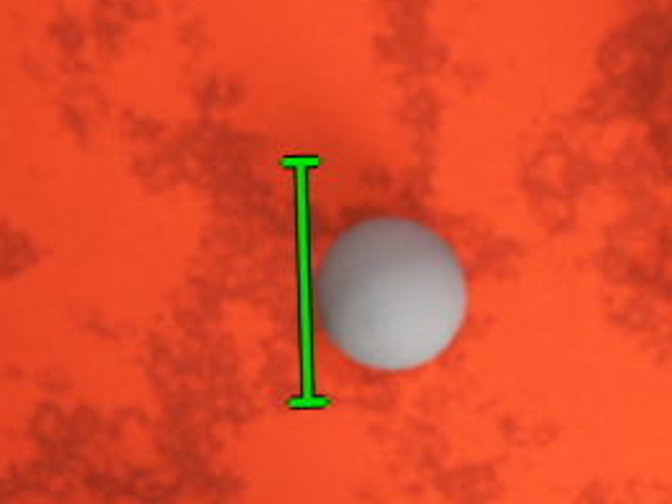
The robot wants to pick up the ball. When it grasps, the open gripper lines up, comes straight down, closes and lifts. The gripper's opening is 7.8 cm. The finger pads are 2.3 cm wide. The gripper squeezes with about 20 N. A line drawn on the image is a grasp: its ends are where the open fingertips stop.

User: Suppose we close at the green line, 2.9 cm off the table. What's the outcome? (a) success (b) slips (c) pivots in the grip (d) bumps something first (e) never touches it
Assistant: b
